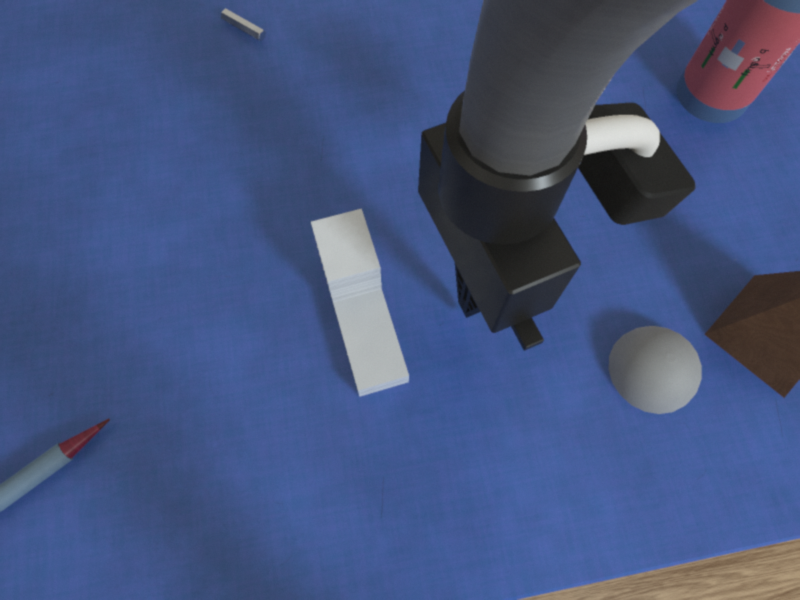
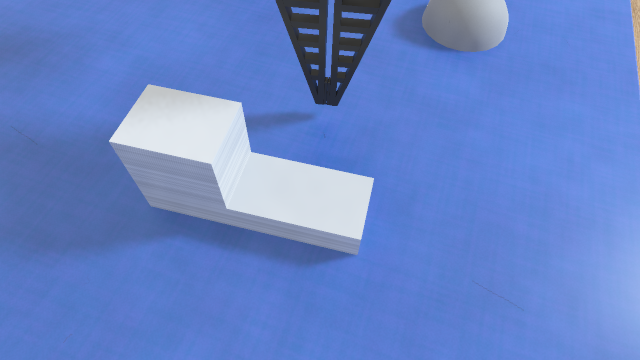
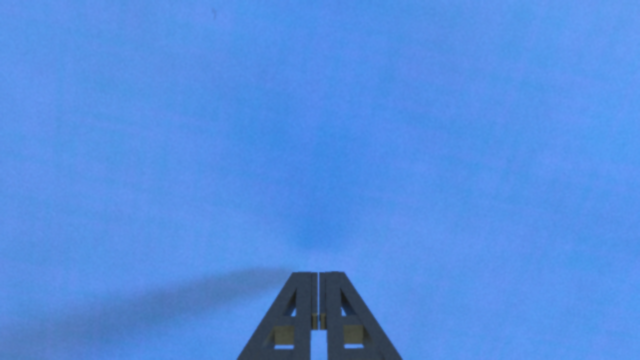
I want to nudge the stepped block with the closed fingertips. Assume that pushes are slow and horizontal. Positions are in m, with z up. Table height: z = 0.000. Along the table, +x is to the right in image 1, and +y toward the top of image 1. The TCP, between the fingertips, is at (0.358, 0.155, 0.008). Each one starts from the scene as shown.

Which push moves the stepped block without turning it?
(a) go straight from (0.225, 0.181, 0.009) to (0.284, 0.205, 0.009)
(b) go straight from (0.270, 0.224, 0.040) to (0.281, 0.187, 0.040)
(b)

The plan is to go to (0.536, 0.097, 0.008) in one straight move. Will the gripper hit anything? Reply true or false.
true

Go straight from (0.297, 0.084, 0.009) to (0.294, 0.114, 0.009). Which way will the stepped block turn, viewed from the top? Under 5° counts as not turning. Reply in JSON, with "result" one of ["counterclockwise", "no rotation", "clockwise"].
{"result": "no rotation"}
